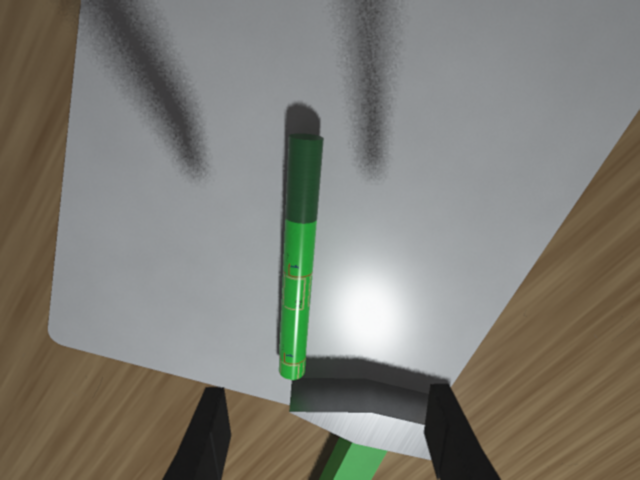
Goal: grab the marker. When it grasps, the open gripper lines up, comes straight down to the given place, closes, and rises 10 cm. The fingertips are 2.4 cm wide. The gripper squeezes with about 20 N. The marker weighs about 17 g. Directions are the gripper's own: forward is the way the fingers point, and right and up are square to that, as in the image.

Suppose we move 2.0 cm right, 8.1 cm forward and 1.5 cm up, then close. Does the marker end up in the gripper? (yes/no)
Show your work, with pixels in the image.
Open fingertips: [295, 265] and [429, 263]
Their height above the table: 0.9 cm
Way in: a finger hits the marker at [295, 291].
Answer: no
